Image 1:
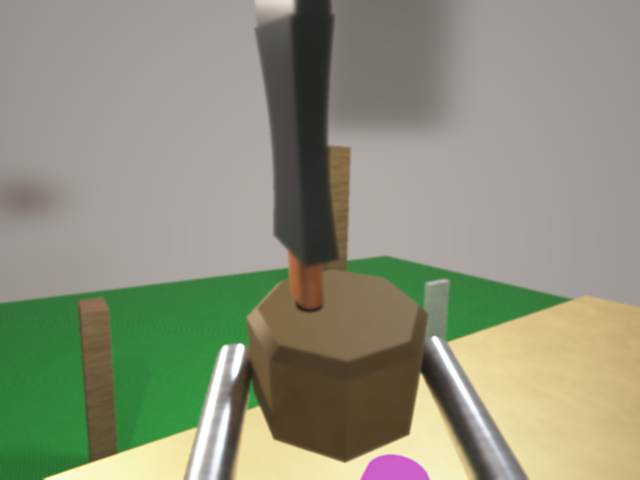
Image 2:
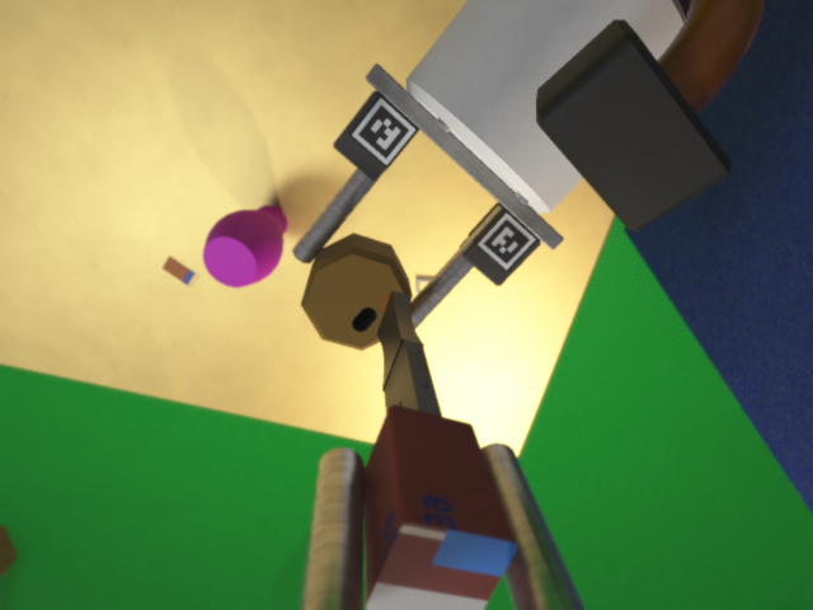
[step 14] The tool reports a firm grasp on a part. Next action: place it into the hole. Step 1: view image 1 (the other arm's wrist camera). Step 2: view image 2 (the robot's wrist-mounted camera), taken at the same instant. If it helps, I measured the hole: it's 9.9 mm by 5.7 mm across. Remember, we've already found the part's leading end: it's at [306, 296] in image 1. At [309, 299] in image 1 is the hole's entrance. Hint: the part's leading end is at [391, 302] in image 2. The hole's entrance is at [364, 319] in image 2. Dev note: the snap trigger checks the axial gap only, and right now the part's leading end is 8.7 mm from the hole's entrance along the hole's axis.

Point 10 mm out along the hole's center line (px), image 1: [309, 259]
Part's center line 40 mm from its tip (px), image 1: [292, 60]
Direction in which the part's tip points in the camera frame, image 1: [0.04, 0.92, 0.39]
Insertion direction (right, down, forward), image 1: [0.00, 0.92, 0.39]
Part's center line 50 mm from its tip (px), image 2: [404, 378]
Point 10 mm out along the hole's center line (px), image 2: [363, 330]
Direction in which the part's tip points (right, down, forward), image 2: [-0.10, -0.38, 0.92]
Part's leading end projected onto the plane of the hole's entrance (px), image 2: [390, 294]
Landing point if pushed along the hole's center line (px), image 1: [307, 335]
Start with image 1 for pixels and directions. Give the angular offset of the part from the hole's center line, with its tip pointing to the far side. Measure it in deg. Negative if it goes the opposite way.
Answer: 0
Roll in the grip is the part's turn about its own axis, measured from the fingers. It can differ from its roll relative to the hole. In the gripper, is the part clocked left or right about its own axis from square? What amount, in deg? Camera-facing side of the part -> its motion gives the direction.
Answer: Left, 19°
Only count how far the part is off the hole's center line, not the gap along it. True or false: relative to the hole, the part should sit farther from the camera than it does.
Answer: True
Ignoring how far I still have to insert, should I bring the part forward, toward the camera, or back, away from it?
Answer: I should bring it back.
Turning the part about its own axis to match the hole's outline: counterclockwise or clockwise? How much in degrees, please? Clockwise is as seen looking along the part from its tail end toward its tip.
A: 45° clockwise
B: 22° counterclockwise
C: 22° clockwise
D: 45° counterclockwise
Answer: C
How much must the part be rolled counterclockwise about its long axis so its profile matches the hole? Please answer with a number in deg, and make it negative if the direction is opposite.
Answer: -22
